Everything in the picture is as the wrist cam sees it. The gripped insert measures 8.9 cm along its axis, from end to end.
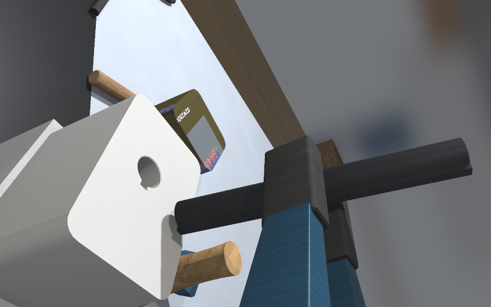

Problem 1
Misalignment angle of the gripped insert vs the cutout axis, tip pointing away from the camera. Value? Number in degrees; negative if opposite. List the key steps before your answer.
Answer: If it were straight, the gripped insert would be seen about 57° from end-on
It's seen about 62° from end-on
Its rear end leans 62 - 57 = 5° further from the camera, so its tip points nearer to the camera
Answer: -5

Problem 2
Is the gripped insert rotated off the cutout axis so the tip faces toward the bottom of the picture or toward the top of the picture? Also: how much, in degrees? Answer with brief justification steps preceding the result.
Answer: Tip at (182, 216)
50 mm back along its center line: (330, 184)
If it were straight, that would be at (324, 170)
The difference has a component of 16.6 px toward the bottom of the picture
At about 3.31 px/mm, that's 16.6 / 3.31 = 5.0 mm
Its rear end leans asin(5.0 / 50) = 6° that way, so its tip points toward the top of the picture
Answer: up, 6 degrees

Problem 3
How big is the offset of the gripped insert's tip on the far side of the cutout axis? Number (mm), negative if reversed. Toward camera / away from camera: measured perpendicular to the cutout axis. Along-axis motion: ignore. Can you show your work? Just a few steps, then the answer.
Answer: Tip at (182, 216), cutout at (150, 172)
Gap along the axis ≈ 4.0 mm
Pushed straight in, it lands at (172, 219)
Its miss has a component of 4.4 px further from the camera
Scale that way ≈ 1.83 px/mm
Offset = 4.4 / 1.83 = 2.4 mm
Answer: +2.4
